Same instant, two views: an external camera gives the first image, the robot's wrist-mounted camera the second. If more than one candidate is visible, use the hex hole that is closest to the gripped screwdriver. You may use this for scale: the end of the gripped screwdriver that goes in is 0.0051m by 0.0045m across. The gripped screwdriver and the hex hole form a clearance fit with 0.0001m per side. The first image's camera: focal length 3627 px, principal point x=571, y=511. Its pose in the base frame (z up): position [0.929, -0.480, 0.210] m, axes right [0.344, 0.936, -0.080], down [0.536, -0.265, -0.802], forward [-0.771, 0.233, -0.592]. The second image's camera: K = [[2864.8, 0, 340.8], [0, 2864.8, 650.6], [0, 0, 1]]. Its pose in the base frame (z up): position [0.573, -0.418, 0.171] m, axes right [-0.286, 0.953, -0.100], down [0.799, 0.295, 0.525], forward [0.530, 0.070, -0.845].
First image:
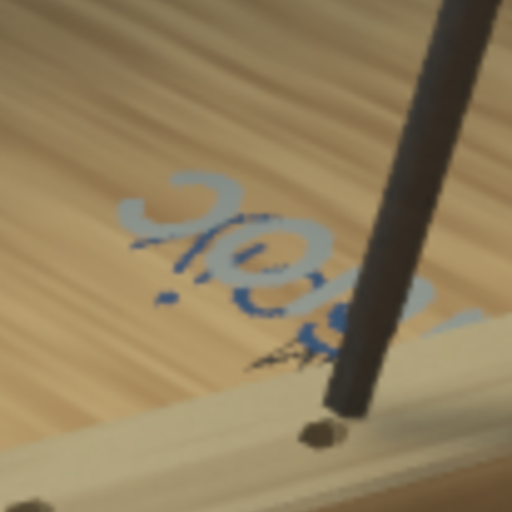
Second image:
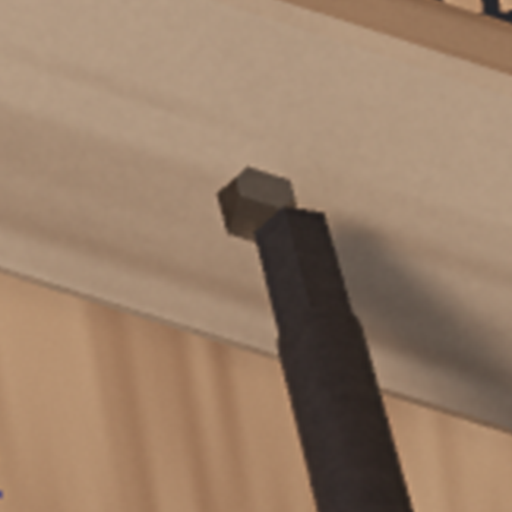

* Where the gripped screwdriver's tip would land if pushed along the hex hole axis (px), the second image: x=297, y=219
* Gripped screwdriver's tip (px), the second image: x=293, y=235
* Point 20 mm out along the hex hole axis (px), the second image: x=213, y=349
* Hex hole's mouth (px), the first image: x=324, y=434
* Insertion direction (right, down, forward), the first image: [0.08, 0.80, 0.59]
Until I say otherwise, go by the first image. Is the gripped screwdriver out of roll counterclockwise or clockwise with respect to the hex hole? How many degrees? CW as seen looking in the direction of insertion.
Clockwise, 0.1 degrees
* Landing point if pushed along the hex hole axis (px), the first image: x=348, y=427
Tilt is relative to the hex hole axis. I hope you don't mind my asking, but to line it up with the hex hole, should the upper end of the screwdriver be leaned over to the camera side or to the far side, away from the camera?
Far side
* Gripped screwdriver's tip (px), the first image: x=345, y=406
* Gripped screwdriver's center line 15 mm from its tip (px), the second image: x=334, y=395
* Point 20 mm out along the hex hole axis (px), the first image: x=298, y=260
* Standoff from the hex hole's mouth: 2 mm
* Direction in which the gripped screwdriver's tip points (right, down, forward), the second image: [-0.17, -0.70, 0.69]
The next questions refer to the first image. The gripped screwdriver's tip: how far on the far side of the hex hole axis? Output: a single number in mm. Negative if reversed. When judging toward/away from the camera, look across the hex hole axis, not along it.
1
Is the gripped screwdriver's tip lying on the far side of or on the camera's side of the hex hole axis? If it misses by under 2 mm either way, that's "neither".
neither
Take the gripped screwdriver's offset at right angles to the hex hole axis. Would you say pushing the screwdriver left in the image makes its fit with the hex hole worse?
No
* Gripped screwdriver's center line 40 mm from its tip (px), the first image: x=452, y=63
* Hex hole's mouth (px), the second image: x=258, y=207
